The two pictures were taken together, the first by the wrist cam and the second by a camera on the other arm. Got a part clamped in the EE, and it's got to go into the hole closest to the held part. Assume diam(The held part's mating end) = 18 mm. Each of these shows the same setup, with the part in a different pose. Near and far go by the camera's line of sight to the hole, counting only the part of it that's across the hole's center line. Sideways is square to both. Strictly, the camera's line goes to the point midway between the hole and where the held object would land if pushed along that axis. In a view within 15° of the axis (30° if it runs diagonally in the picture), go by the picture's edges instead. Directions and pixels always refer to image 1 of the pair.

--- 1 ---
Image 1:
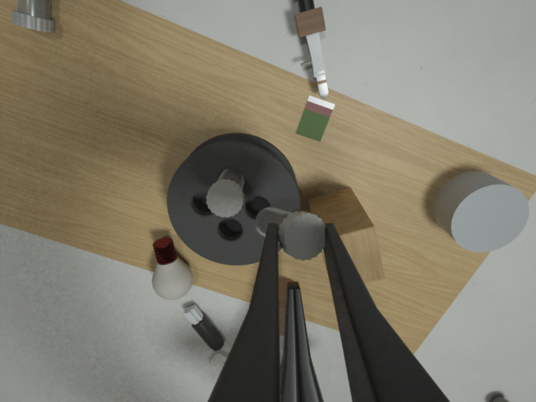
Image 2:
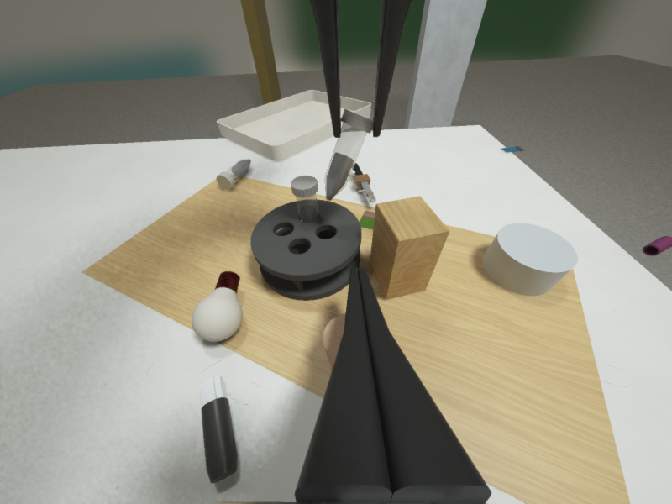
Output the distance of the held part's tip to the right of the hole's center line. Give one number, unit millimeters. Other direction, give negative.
+2.7
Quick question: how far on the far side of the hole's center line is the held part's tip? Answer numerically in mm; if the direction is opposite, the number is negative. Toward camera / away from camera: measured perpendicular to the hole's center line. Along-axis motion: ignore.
-6.0
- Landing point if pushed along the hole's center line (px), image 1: [261, 201]

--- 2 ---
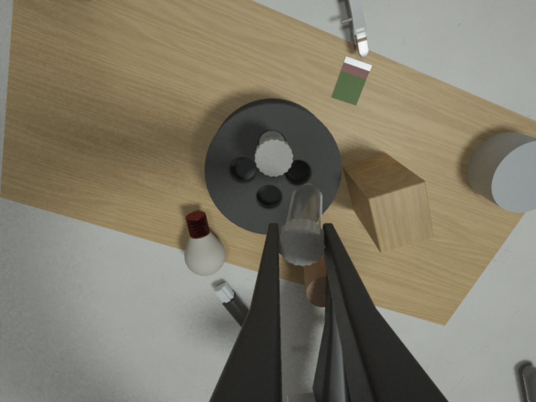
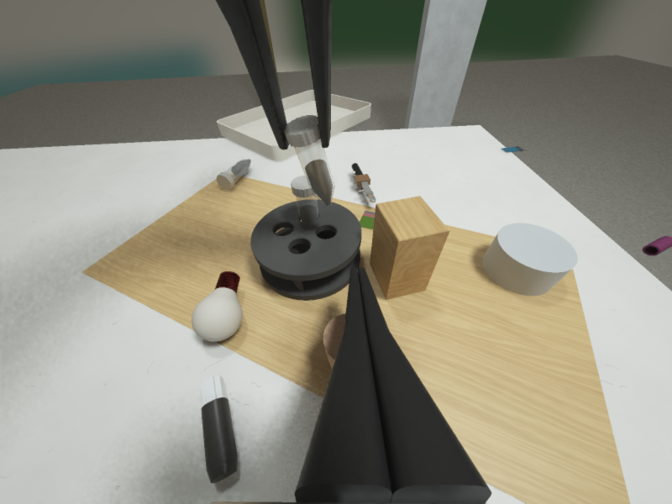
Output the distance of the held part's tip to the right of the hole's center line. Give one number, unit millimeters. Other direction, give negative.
+3.8
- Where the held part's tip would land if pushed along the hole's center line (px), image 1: [303, 172]

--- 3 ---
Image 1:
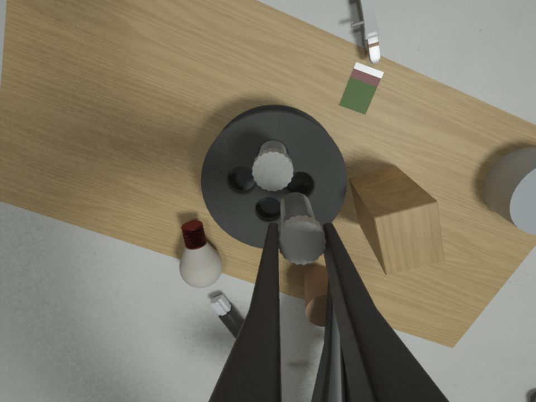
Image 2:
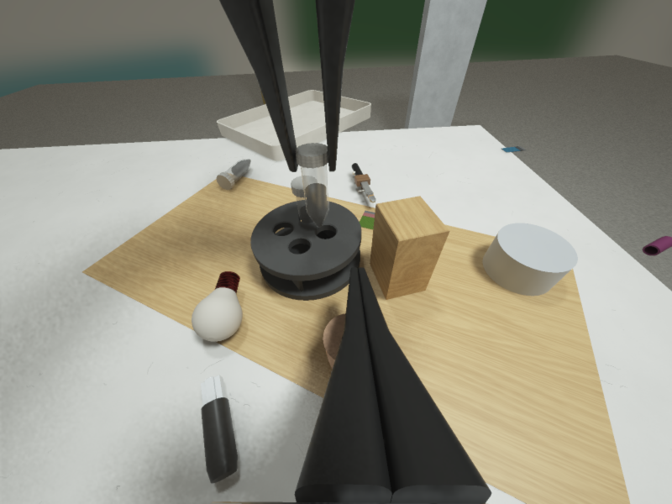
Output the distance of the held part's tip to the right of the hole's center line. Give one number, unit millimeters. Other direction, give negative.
-5.3
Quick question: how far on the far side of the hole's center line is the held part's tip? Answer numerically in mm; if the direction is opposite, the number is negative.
+3.5
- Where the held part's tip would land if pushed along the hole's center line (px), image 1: [292, 191]
